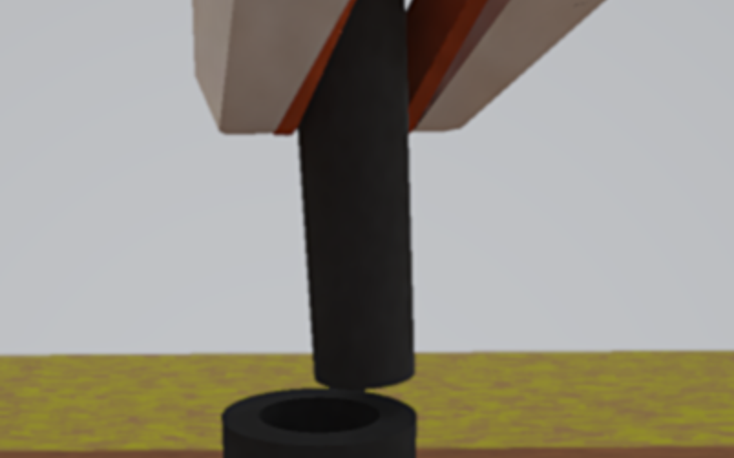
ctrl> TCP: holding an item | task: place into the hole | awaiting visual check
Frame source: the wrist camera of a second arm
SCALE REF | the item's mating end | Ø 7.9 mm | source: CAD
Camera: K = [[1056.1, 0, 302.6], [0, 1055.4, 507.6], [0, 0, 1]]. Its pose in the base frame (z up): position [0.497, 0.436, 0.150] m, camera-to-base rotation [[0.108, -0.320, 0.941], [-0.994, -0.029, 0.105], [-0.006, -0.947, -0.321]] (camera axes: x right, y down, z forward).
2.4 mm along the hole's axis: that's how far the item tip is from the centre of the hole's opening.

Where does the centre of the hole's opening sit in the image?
(319, 414)

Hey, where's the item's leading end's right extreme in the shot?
(415, 371)

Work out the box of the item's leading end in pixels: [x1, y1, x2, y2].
[314, 359, 415, 390]

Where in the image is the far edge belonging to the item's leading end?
(363, 359)

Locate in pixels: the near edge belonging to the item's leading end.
(365, 390)

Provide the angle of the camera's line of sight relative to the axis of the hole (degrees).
73°

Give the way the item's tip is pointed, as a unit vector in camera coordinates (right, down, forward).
[0.07, 0.91, 0.41]

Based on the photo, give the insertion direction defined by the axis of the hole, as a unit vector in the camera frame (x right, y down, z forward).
[0.01, 0.93, 0.38]

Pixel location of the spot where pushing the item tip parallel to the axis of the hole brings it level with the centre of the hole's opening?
(363, 404)

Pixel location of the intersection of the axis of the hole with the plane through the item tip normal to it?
(319, 383)

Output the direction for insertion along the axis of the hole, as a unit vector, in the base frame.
[0.06, 0.01, -1.00]

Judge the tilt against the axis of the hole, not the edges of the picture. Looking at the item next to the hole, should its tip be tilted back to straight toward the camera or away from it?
Its tip should be tilted back toward the camera.

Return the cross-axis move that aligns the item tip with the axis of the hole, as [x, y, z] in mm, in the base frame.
[-3.0, 3.2, -0.2]

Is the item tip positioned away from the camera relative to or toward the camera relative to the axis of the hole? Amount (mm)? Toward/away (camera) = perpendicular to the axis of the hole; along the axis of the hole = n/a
away, 3 mm

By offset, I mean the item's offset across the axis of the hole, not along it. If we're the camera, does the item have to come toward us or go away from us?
toward us

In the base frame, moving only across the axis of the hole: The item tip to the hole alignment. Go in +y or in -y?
+y
